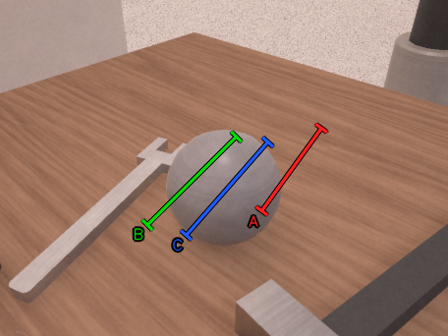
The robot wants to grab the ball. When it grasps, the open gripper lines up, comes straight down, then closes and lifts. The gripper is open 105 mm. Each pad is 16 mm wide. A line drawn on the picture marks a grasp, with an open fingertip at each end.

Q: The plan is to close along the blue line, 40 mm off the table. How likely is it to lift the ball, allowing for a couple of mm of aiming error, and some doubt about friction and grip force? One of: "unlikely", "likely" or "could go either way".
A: likely
